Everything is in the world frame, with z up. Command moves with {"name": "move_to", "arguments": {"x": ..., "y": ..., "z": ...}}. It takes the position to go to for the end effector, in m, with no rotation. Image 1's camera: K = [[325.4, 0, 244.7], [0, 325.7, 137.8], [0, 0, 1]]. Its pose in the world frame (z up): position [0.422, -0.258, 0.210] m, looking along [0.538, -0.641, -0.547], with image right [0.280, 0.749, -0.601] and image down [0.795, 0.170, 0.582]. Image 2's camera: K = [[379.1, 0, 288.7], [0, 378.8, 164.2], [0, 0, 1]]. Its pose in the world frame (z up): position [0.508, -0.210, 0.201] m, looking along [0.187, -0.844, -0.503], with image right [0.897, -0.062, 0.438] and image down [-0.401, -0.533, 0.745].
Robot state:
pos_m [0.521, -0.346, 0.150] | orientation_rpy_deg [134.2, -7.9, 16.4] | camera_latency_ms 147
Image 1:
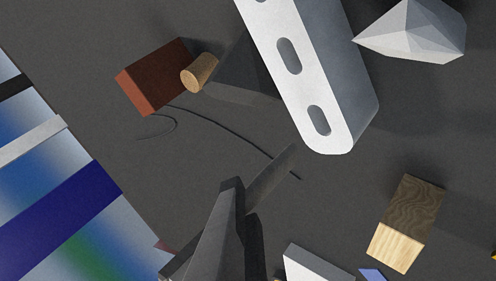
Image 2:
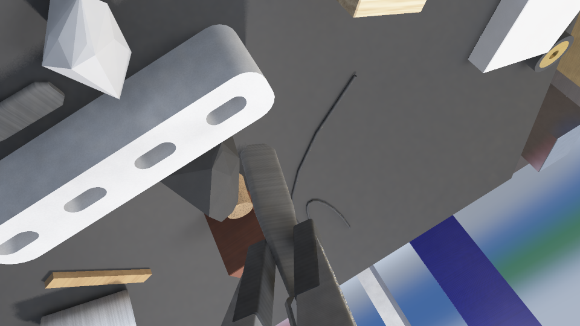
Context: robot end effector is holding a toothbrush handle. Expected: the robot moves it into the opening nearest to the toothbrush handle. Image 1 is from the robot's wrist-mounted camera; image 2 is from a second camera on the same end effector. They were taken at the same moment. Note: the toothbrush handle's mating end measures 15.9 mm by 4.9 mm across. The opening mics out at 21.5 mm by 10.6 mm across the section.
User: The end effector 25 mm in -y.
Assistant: {"name": "move_to", "arguments": {"x": 0.521, "y": -0.371, "z": 0.150}}

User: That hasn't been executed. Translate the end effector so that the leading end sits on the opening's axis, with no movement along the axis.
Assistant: {"name": "move_to", "arguments": {"x": 0.516, "y": -0.344, "z": 0.150}}

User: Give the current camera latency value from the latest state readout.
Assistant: 147 ms
